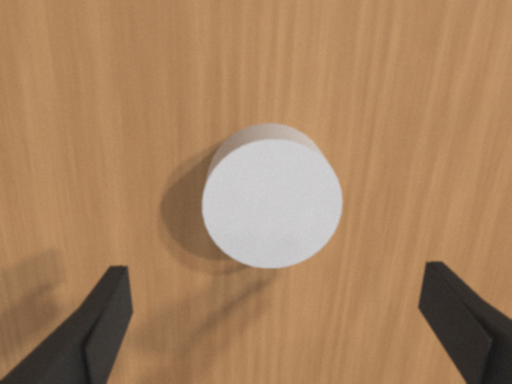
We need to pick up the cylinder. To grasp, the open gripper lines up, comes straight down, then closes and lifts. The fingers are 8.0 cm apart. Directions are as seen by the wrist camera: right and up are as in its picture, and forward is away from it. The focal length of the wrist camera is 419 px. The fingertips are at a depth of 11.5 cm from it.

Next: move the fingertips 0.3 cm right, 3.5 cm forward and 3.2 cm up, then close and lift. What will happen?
It's held firmly, and lifts cleanly.
